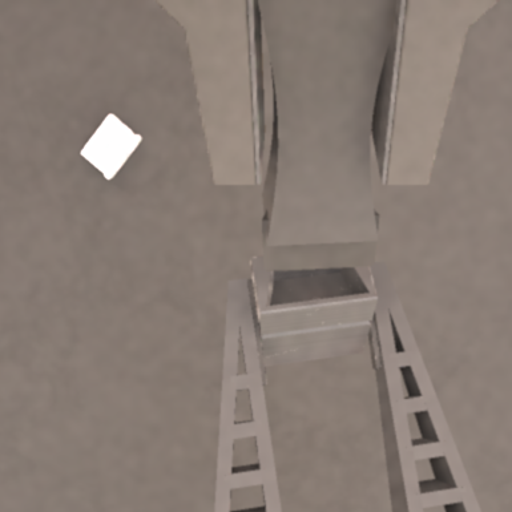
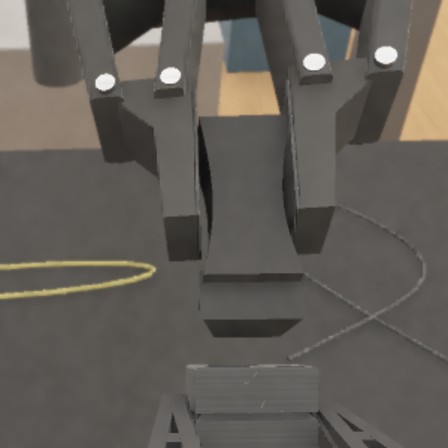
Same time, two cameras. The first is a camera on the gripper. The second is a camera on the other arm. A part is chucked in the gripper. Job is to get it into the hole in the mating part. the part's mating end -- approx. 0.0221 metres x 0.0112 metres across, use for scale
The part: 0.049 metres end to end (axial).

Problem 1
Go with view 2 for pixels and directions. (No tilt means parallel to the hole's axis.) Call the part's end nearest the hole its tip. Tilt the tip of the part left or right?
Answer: Left
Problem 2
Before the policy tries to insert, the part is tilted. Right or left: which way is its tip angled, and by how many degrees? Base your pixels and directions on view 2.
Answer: Right, 3 degrees
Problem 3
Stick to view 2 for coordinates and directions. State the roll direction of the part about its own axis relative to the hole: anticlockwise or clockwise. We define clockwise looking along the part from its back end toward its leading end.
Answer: clockwise
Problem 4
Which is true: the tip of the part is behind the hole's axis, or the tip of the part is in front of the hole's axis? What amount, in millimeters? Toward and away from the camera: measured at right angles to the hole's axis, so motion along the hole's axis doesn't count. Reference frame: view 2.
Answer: 0.1 mm behind
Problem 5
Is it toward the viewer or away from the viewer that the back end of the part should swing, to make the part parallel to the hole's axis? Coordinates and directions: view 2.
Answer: toward
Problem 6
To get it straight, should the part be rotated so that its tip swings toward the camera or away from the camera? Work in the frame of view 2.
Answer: Away from the camera
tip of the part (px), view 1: x=316, y=253
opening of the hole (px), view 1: x=313, y=276
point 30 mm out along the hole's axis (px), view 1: x=322, y=178
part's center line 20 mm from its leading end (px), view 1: x=318, y=160
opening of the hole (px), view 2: x=248, y=365
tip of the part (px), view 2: x=249, y=328
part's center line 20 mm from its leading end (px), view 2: x=245, y=247
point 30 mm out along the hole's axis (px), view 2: x=249, y=228
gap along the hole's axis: 8.2 mm
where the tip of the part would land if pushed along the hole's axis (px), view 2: x=249, y=365
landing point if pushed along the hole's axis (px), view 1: x=314, y=276
